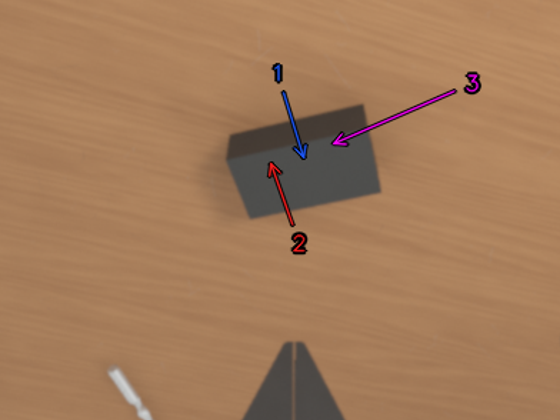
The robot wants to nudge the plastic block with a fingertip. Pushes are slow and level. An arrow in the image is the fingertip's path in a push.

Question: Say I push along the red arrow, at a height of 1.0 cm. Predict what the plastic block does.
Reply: It slides, and turns clockwise by about 35° (seen from above).
